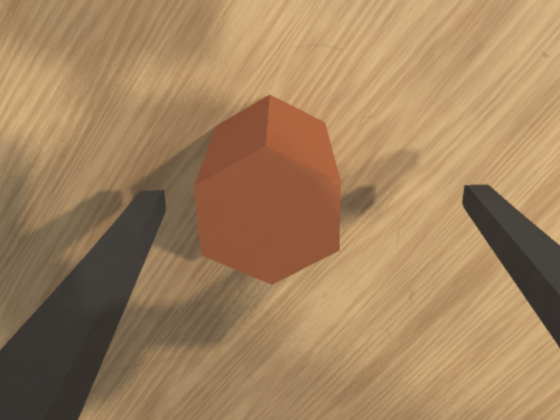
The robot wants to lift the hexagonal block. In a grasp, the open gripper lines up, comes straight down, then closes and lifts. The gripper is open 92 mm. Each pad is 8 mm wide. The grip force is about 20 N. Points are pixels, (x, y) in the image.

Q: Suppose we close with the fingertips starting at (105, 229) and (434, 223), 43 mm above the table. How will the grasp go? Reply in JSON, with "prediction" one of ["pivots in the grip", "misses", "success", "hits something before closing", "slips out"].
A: {"prediction": "misses"}
